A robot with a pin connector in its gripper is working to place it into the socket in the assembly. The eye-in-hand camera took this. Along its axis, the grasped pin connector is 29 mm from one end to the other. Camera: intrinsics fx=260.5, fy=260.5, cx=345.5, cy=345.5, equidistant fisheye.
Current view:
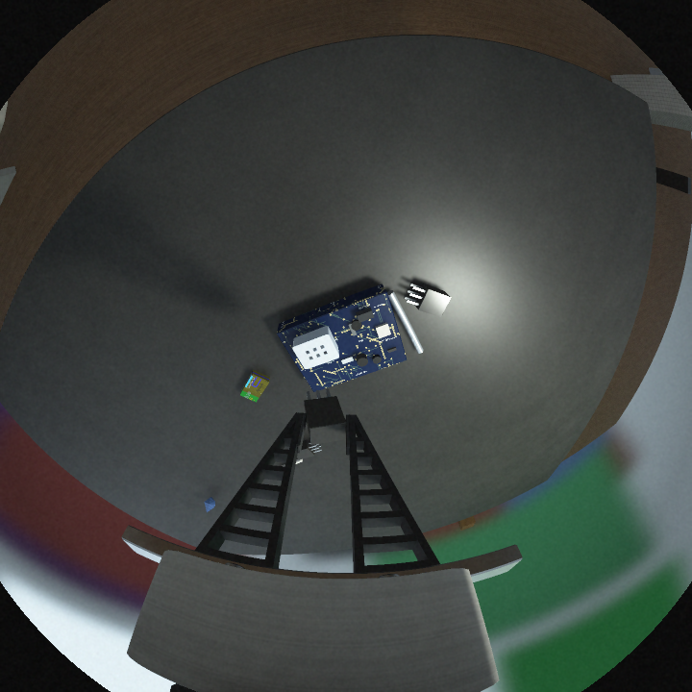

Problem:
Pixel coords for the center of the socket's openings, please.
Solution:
(316, 352)

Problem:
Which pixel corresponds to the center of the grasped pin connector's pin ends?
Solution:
(317, 395)

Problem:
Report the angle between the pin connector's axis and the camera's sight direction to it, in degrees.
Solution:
38.8°

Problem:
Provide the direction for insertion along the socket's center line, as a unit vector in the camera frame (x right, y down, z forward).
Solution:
[-0.10, -0.57, 0.82]

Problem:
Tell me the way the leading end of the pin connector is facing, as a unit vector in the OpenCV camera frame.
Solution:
[-0.24, -0.45, 0.86]

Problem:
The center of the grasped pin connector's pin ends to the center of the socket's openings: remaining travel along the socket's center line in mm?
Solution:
37 mm

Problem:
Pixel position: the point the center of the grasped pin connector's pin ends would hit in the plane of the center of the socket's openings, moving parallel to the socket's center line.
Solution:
(316, 353)

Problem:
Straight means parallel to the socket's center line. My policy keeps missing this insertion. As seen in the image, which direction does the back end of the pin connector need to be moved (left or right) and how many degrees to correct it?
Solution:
Left, 7.9 degrees

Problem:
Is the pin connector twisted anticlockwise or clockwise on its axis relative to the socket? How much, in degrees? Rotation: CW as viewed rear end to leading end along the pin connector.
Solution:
Clockwise, 22.3°

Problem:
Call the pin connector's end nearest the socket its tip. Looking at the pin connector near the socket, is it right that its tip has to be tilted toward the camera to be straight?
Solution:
Yes

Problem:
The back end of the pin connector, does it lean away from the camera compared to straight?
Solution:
No

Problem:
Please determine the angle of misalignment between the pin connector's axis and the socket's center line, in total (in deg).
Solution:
10.9°
